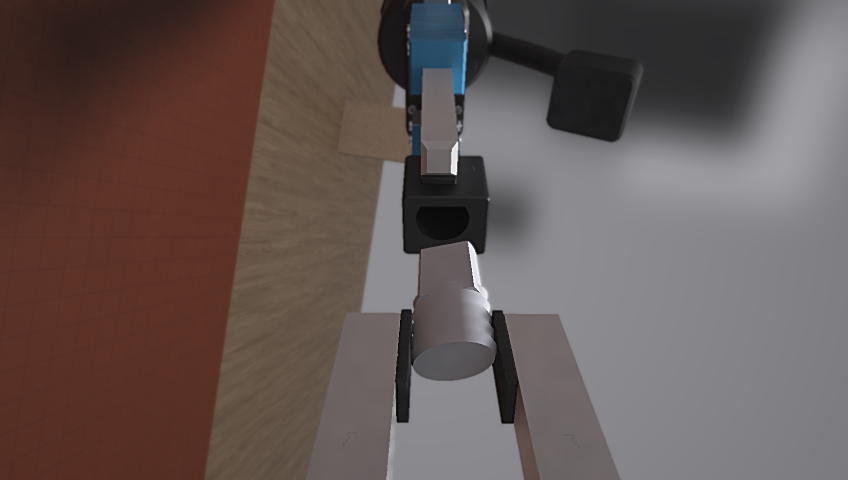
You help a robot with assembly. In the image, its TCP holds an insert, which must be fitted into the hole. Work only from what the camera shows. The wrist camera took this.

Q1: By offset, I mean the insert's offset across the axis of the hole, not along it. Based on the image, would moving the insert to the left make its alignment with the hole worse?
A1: No

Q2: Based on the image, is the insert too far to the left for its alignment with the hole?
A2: No

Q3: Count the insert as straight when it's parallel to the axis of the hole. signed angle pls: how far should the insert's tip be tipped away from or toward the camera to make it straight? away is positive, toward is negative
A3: -11°

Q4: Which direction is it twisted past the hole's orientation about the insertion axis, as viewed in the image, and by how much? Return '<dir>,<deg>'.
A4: counterclockwise,12

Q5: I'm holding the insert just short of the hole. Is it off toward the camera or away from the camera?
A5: It's off toward the camera.

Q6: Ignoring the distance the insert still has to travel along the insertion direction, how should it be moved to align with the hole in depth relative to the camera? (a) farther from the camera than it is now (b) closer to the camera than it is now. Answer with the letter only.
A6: a

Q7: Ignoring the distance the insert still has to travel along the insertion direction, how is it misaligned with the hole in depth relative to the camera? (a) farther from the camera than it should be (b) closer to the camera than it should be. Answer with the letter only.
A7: b
